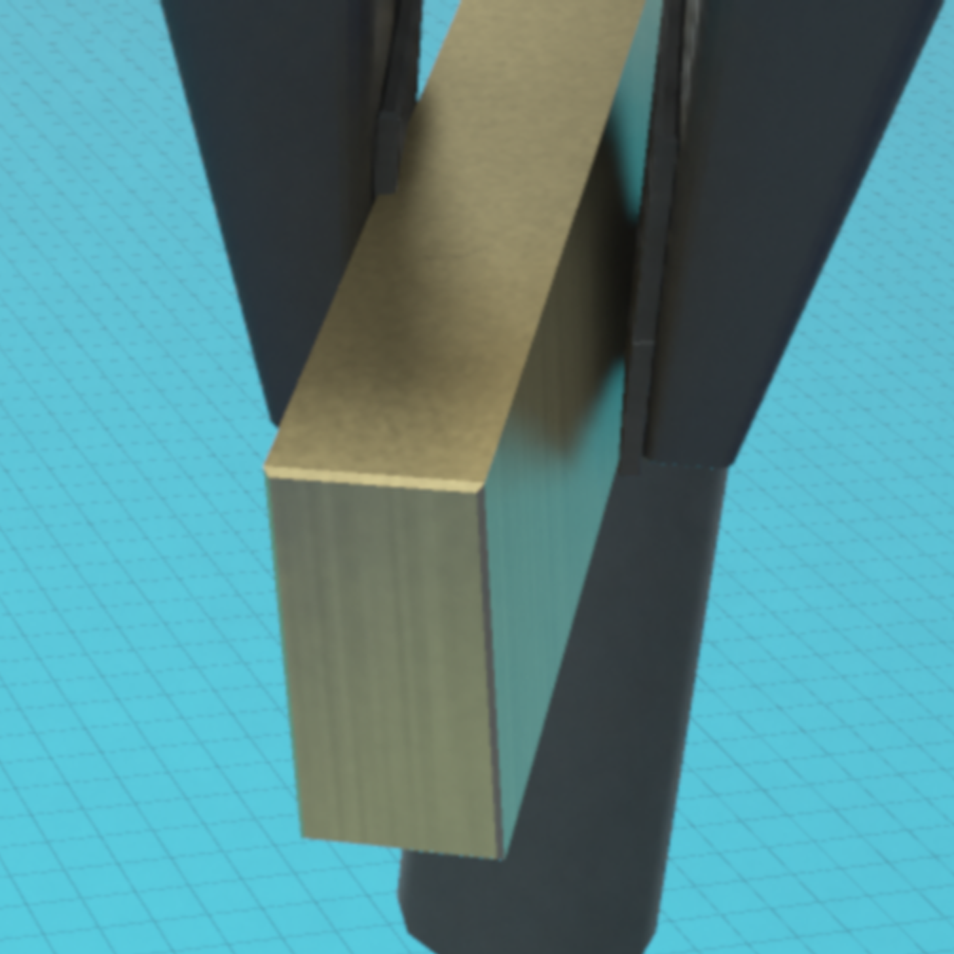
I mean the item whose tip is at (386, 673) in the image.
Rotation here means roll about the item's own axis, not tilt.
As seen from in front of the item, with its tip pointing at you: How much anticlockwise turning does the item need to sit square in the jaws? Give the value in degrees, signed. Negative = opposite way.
-6
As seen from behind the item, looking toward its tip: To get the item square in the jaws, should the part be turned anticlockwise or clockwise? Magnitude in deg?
6° anticlockwise
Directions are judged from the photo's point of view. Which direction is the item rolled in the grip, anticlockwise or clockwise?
Anticlockwise
